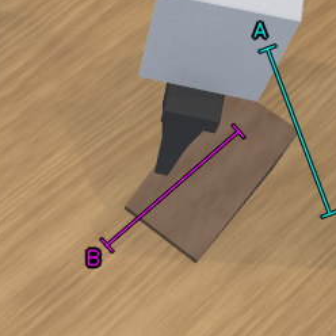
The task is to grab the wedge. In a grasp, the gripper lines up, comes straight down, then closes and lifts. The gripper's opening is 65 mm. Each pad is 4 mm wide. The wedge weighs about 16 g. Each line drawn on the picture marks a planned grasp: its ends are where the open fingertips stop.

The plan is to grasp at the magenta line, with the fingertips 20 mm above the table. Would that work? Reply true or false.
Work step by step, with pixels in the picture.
Open fingertips: (106, 245) and (238, 131)
Way in: a finger hits the wedge at (252, 104).
Answer: false
